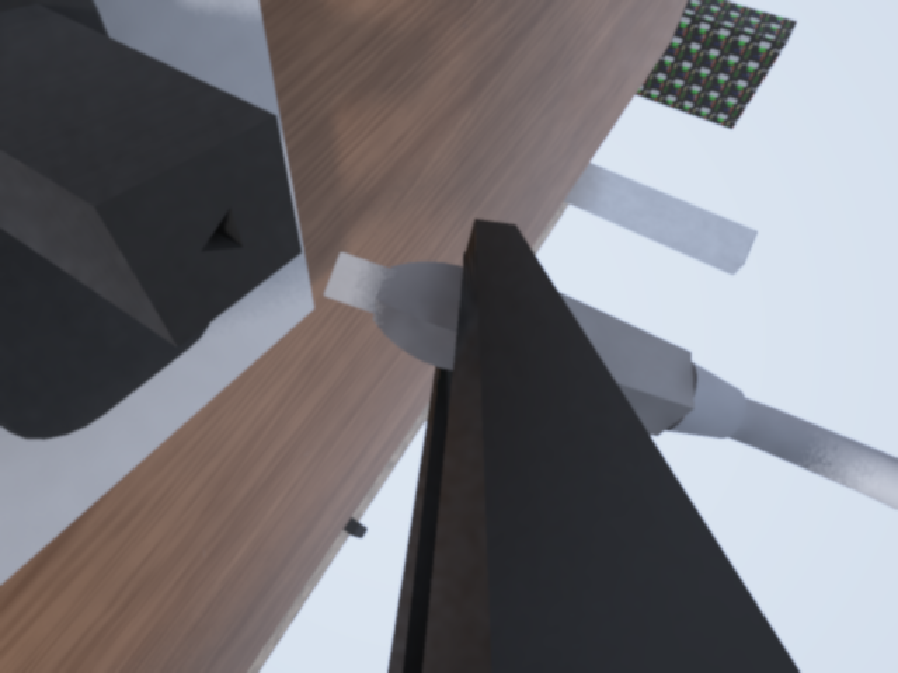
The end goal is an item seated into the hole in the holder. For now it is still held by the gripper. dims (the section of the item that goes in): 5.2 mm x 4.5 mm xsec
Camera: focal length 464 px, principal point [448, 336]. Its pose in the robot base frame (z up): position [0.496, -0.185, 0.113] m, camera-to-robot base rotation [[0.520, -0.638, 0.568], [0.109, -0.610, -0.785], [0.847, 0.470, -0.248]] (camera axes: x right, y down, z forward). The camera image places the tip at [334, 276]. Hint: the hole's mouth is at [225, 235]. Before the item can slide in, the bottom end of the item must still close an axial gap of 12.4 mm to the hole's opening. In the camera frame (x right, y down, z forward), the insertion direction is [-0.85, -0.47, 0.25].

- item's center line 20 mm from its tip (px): [506, 336]
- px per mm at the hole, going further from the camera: 6.9
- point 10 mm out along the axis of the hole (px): [294, 275]
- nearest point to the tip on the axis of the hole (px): [312, 285]
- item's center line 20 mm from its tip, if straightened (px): [493, 365]
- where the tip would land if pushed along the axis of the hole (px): [251, 230]
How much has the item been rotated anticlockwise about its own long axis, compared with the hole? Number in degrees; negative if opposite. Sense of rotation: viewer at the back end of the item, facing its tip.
0
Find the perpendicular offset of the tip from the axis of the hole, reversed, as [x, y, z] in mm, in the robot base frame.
[-3.3, 1.4, 0.0]
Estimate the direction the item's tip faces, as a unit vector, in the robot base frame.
[-0.27, 0.08, -0.96]
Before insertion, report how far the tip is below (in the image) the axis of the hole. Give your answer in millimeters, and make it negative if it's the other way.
-2.0
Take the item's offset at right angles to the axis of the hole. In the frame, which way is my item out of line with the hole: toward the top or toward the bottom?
top
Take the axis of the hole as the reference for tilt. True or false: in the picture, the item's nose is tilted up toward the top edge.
False
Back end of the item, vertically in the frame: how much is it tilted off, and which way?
10°, up
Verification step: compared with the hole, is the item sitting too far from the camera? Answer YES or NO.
YES
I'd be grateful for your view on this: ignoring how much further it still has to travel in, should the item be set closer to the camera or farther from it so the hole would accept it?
closer
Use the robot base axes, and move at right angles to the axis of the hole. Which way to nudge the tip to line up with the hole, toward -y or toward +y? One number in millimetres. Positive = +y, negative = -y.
1.4
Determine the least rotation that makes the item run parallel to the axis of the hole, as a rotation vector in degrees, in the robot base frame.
[-5, -16, 0]
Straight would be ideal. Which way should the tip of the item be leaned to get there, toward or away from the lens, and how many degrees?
Away from the lens, 13°
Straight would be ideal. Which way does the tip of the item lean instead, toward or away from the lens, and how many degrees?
Toward the lens, 13°
